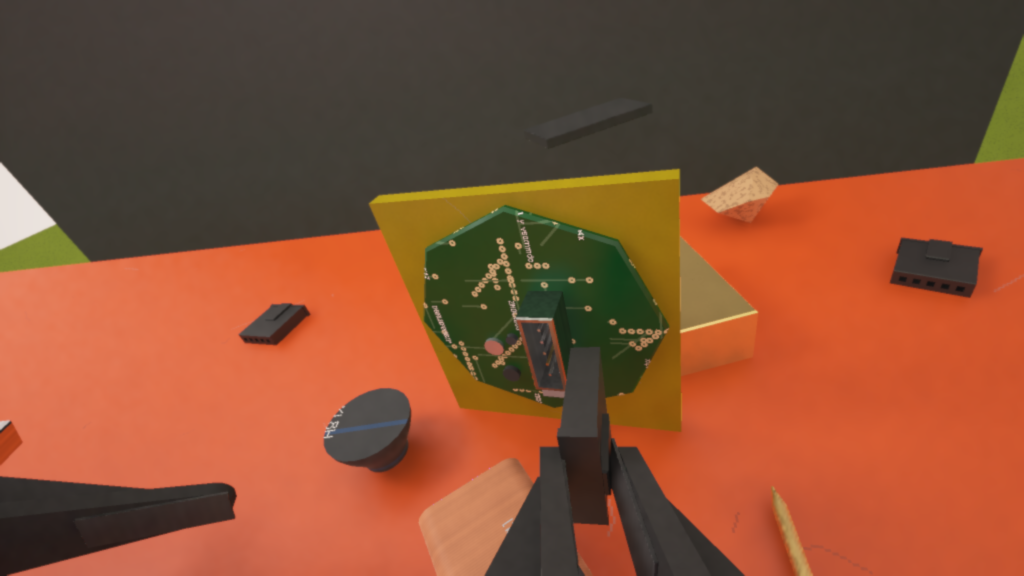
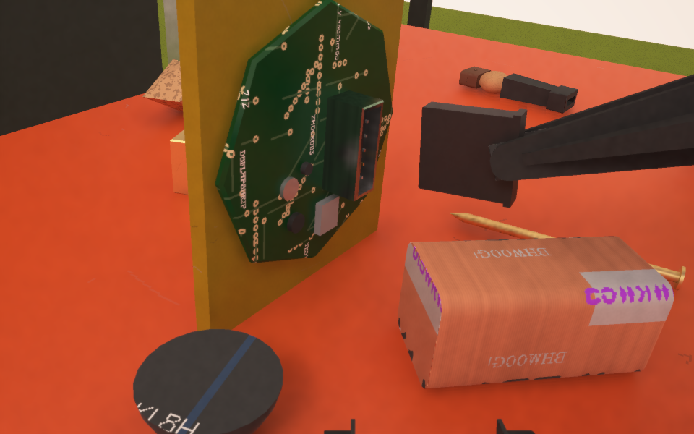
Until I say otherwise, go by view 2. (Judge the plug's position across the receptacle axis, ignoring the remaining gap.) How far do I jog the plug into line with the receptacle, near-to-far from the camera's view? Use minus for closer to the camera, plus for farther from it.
-13.0 mm
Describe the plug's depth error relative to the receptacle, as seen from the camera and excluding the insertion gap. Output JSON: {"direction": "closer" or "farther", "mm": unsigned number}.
{"direction": "farther", "mm": 13.0}
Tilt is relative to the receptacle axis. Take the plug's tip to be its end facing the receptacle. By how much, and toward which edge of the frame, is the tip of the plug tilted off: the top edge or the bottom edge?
9° toward the bottom edge
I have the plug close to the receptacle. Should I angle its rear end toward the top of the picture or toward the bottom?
Bottom
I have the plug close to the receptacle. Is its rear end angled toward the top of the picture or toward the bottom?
Top
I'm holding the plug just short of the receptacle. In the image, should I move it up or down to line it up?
down
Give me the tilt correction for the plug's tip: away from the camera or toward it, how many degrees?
Away from the camera, 5°
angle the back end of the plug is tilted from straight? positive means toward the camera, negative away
-5°
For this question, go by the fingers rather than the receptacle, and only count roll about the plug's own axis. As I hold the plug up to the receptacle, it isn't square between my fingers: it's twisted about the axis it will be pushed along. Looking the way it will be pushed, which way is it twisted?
Counterclockwise
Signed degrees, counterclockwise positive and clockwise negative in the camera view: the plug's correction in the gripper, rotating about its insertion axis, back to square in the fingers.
-10°
